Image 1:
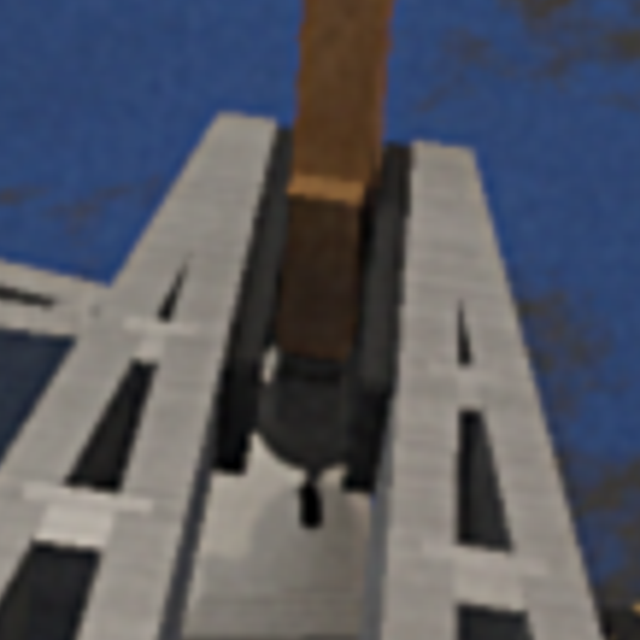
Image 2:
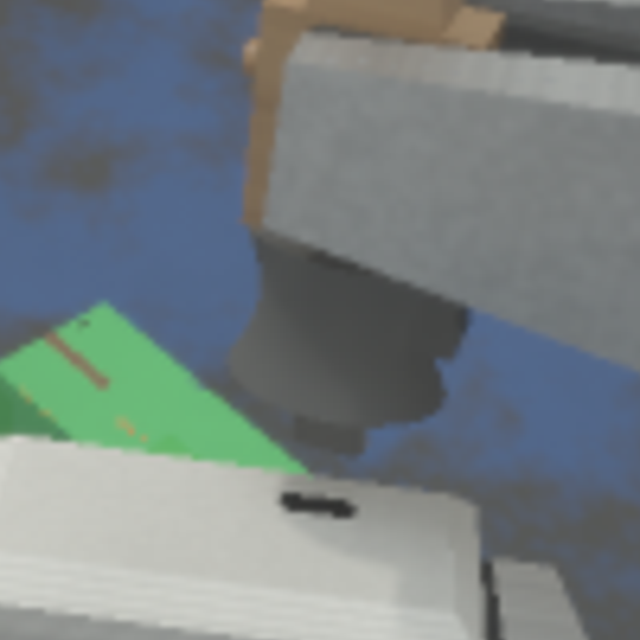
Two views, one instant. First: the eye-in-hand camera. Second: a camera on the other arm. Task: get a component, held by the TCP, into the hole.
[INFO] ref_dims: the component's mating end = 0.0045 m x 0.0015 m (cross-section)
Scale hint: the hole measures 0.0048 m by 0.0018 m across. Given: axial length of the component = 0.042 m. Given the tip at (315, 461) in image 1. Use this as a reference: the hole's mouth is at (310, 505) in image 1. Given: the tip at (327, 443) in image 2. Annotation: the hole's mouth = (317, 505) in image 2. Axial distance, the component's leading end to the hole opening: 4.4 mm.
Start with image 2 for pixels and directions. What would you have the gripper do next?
Twist the component 14° counterclockwise, as seen from its tail end. Then guide it straight in.
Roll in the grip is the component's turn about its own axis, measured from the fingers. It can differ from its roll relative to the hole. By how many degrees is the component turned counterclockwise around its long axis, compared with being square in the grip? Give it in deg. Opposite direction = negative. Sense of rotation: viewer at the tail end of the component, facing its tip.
-5
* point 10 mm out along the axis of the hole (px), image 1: (322, 403)
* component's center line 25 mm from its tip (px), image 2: (379, 46)
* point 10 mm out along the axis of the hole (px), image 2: (341, 361)
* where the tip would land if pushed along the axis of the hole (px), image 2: (317, 505)
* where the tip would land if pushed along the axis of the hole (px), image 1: (310, 505)
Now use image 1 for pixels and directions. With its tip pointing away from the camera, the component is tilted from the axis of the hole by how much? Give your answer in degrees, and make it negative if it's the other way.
-1
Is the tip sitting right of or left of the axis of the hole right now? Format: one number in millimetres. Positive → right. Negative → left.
0.0
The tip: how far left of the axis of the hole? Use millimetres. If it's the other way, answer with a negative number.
0.0
